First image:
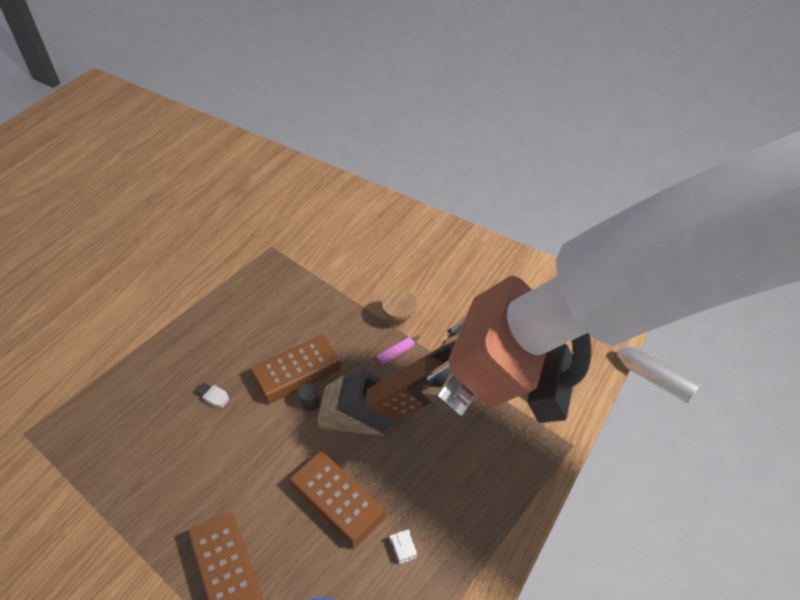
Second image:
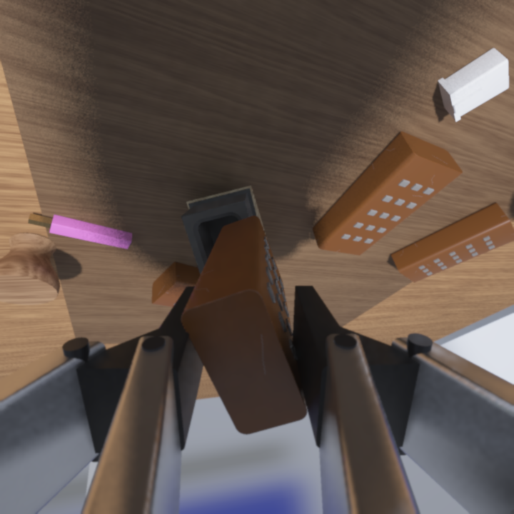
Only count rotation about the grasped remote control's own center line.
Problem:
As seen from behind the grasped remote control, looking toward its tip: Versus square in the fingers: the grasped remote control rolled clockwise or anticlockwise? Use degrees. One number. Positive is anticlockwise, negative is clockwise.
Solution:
20
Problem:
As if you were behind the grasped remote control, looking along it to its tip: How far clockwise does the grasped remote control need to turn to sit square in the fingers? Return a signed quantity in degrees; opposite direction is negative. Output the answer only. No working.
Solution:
20
